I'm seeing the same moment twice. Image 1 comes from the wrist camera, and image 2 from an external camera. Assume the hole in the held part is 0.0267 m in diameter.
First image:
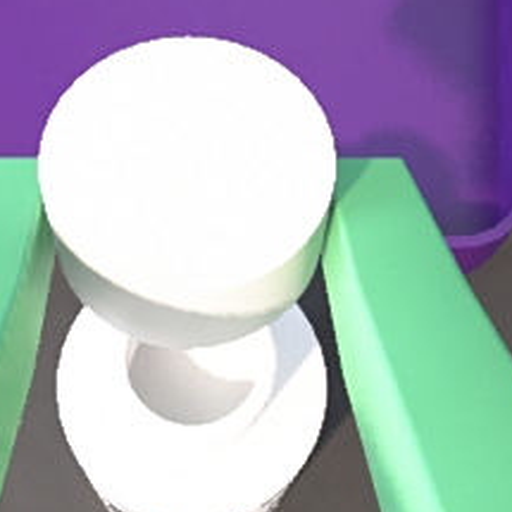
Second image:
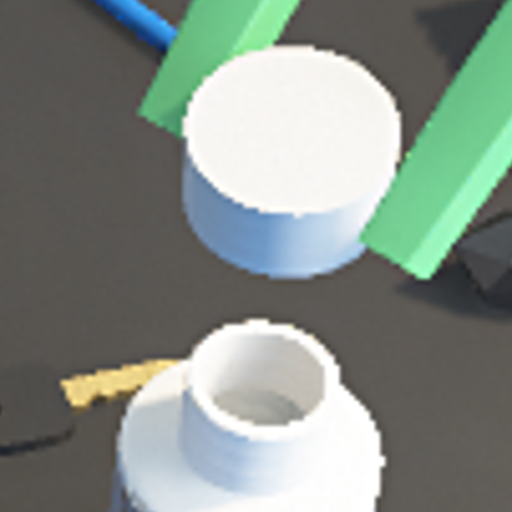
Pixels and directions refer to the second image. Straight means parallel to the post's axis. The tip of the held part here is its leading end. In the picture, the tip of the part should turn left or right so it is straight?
left

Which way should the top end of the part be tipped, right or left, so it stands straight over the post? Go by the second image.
It should be tipped right.

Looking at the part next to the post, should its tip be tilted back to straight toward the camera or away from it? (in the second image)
Its tip should be tilted back toward the camera.

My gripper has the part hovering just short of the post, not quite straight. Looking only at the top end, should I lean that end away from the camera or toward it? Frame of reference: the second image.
Away from the camera.

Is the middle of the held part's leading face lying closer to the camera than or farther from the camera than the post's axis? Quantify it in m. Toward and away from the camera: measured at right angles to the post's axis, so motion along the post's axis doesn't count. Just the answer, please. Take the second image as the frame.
Closer, 0.0046 m
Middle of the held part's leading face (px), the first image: (188, 225)
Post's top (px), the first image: (192, 357)
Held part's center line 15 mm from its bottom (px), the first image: (186, 159)
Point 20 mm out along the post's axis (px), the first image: (193, 324)
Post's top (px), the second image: (263, 378)
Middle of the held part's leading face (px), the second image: (286, 194)
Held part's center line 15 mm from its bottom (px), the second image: (292, 130)
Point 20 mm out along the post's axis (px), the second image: (279, 296)
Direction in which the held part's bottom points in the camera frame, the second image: [0.06, 0.52, 0.85]
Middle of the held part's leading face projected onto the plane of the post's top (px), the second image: (249, 397)
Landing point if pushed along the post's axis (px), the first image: (188, 325)

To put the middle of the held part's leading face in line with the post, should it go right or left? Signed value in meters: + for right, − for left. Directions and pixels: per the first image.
0.0006
